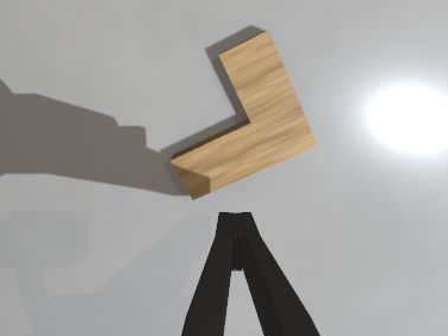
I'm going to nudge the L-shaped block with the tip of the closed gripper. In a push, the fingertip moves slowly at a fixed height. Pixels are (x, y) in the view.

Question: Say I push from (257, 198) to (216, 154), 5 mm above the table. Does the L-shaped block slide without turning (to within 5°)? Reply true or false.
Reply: false
